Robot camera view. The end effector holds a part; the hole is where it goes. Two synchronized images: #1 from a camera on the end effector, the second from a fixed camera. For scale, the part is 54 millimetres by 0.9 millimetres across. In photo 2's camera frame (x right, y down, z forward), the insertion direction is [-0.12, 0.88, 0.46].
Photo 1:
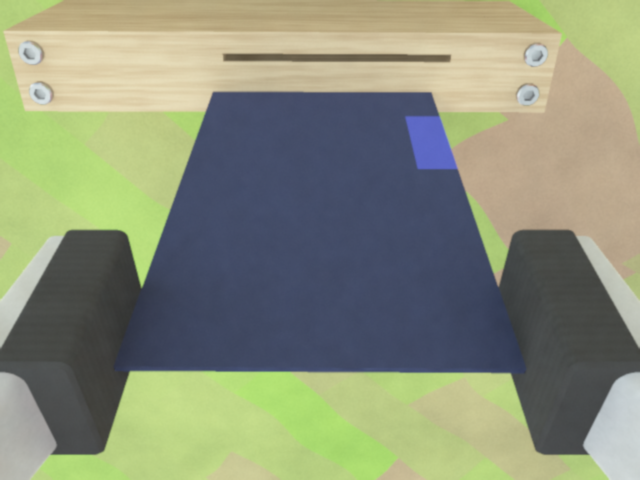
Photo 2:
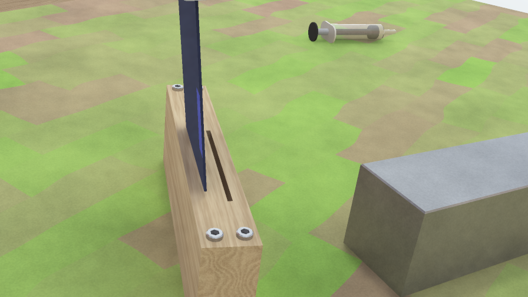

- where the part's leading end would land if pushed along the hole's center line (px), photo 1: (322, 92)
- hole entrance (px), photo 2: (218, 162)
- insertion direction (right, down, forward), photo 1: [-0.02, -0.53, 0.85]
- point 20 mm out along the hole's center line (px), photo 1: (341, 83)
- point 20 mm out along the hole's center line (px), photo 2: (222, 115)
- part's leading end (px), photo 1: (322, 93)
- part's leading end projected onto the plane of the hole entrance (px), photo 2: (195, 157)
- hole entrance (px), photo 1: (337, 57)
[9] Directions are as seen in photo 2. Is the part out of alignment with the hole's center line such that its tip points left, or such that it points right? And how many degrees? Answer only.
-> right, 6 degrees
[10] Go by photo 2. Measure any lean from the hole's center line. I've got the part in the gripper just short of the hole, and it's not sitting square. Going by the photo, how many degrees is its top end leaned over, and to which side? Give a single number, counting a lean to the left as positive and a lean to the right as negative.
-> 6°
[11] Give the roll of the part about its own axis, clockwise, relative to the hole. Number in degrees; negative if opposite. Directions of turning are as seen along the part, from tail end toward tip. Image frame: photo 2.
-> -1
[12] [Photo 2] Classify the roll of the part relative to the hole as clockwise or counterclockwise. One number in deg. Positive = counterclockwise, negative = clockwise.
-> 1
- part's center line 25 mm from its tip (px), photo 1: (321, 142)
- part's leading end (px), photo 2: (195, 156)
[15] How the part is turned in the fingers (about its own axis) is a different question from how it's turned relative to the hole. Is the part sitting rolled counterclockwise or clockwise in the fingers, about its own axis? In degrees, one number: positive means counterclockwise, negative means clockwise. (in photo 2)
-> 0
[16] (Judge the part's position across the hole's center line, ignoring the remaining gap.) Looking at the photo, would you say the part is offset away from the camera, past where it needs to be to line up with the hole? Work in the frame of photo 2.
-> Yes
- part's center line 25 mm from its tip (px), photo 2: (192, 96)
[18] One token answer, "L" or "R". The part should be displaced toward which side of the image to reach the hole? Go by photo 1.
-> R
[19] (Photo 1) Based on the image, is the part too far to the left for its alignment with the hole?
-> Yes
